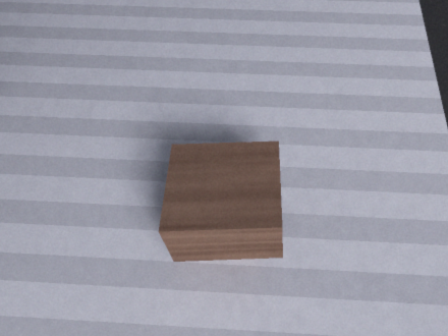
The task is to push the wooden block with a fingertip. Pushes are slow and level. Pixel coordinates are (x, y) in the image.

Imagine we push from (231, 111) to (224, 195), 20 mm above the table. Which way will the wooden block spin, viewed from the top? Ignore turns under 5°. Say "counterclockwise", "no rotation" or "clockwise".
no rotation
